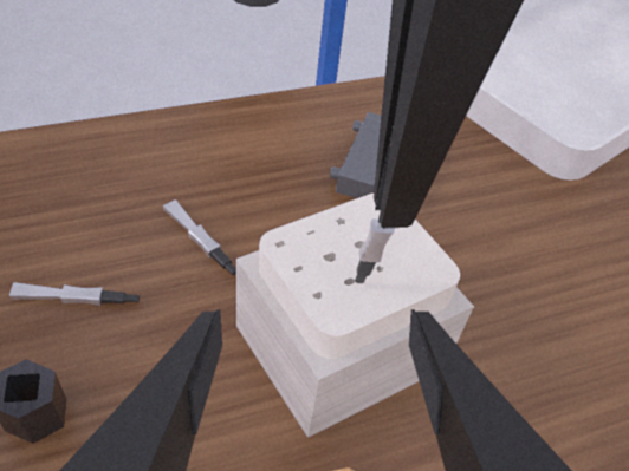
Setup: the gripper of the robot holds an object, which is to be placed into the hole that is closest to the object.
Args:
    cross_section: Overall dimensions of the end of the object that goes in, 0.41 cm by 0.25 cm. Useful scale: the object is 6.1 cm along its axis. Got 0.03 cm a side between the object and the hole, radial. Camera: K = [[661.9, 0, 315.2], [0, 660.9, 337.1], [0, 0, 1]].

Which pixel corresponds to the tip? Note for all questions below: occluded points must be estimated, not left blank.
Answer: (359, 281)
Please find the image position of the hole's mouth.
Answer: (349, 281)
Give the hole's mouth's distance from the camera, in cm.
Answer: 26.4 cm
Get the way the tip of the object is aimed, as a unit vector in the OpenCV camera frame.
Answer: [-0.16, 0.45, 0.88]
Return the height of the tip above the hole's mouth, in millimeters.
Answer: 3
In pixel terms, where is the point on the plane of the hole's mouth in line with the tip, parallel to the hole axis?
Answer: (358, 285)
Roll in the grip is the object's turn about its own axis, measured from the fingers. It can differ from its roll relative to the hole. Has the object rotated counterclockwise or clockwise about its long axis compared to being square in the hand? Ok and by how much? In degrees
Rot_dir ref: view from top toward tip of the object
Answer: Unclear from this view: somewhere between 36° clockwise and 1° clockwise. A closer look or another angle would help.
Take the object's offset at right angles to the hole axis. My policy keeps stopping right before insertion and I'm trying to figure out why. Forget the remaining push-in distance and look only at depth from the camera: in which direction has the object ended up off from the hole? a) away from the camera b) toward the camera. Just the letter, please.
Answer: b
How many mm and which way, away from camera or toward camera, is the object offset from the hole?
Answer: 1 mm toward the camera.
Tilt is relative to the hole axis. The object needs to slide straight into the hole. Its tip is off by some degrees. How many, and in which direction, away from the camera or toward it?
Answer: 6 degrees, away from the camera.
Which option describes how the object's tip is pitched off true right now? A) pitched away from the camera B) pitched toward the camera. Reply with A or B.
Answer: A
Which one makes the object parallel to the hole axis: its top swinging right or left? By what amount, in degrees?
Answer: 6° left
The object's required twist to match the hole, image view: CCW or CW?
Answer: CCW
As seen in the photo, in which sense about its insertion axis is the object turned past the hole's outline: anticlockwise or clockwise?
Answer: clockwise
